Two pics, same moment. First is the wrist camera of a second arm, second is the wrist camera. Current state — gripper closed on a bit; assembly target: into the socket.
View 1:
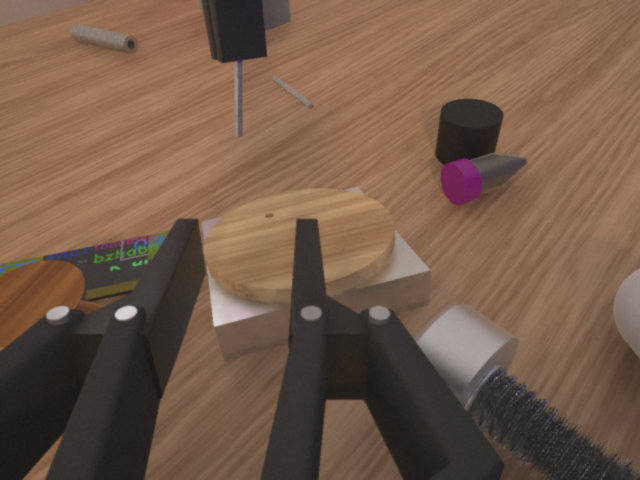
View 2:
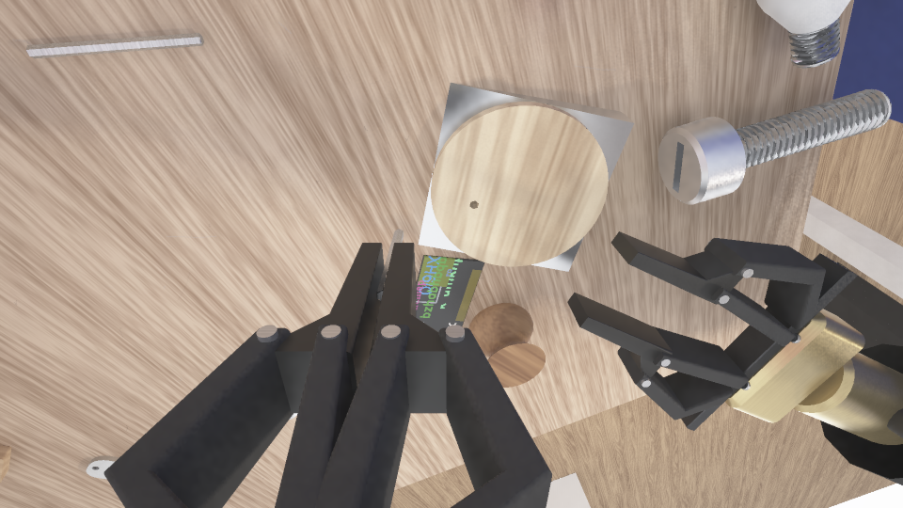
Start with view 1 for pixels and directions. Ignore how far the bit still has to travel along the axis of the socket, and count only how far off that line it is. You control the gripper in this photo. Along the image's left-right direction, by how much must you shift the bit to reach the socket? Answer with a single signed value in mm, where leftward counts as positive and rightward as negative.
-7.1 mm

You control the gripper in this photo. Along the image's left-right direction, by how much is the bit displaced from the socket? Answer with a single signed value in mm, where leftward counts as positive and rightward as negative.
+7.1 mm

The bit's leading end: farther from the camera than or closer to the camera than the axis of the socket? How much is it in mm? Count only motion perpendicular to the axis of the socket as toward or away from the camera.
farther, 31.9 mm

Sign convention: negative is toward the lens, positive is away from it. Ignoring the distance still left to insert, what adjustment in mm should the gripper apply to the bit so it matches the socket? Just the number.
-31.9

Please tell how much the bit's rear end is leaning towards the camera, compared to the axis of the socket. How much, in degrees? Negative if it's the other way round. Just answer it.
-1
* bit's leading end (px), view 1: (238, 136)
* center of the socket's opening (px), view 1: (269, 215)
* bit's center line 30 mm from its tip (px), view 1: (238, 72)
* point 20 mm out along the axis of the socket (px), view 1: (262, 176)
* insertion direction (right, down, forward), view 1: [0.11, 0.86, 0.50]
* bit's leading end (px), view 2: (399, 233)
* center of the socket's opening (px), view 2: (474, 204)
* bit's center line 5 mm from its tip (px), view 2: (398, 237)
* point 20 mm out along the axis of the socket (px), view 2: (475, 225)
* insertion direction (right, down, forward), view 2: [0.01, -0.56, 0.83]
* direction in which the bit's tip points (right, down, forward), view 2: [-0.02, -0.39, 0.92]
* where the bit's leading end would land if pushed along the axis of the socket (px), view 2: (406, 200)
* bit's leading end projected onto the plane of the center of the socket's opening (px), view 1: (250, 190)
